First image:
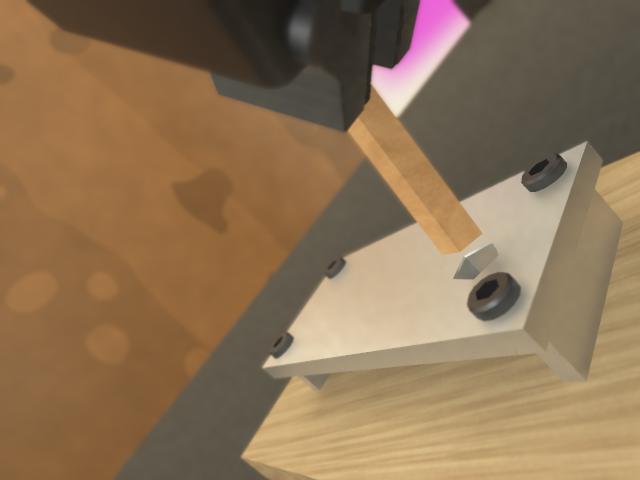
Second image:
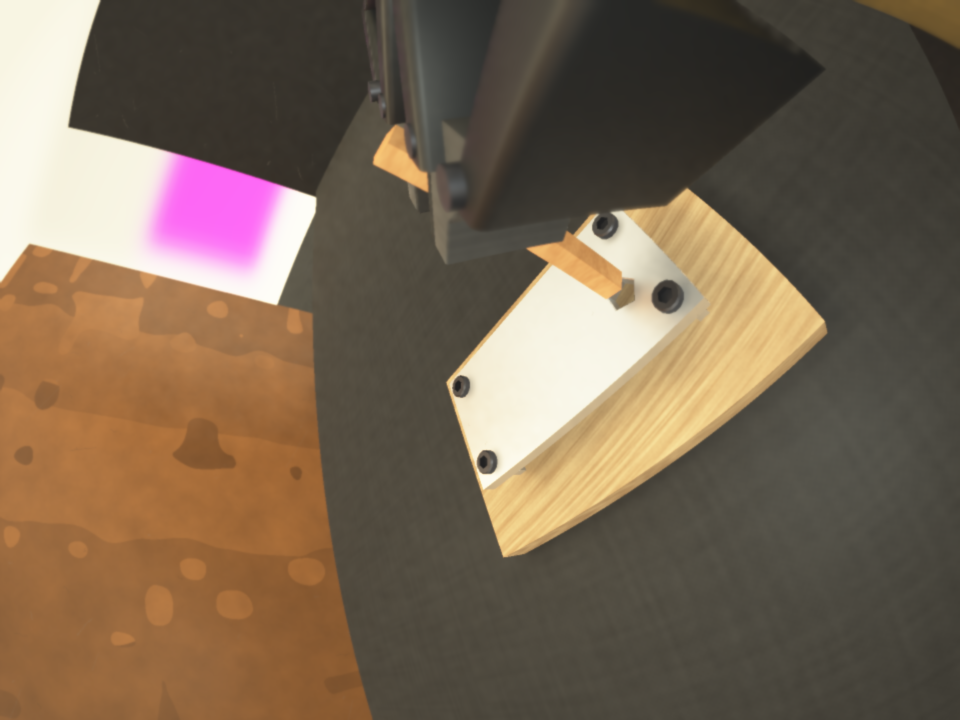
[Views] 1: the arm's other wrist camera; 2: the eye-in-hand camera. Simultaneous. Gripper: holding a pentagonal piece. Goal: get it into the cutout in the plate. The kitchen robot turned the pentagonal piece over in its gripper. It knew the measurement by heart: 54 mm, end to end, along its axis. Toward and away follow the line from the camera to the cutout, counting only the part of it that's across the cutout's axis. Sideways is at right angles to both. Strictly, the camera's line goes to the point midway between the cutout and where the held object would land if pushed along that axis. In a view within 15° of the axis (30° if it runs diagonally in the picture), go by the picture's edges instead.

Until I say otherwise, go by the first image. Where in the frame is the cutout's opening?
[475, 261]
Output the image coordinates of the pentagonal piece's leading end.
[462, 241]
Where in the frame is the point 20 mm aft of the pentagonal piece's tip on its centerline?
[382, 134]
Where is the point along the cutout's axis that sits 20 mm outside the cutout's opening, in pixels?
[385, 167]
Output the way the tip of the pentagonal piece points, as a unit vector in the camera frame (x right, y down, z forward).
[0.62, 0.77, 0.13]
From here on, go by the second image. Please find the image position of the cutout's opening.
[620, 292]
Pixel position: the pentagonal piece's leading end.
[610, 284]
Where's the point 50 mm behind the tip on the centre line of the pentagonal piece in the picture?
[404, 155]
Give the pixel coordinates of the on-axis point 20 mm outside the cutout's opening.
[563, 259]
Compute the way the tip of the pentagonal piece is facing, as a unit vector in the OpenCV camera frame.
[0.79, 0.30, 0.53]
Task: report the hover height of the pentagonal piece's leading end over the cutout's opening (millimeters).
3.7 mm
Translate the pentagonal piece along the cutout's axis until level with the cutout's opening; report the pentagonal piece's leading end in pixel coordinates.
[619, 289]
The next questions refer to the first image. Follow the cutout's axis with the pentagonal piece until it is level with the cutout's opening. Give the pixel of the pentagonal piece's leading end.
[478, 257]
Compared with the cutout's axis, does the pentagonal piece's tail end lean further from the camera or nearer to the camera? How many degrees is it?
further, 5°
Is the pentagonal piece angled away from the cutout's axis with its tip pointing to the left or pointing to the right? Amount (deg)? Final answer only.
left, 6°
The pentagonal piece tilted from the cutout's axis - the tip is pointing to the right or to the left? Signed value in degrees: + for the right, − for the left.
-6
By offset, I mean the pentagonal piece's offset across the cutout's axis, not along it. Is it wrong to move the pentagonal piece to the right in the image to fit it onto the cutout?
Yes
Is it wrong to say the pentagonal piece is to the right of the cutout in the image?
No
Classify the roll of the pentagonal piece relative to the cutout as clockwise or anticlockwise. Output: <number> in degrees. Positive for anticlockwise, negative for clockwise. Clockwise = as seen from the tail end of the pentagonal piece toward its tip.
3
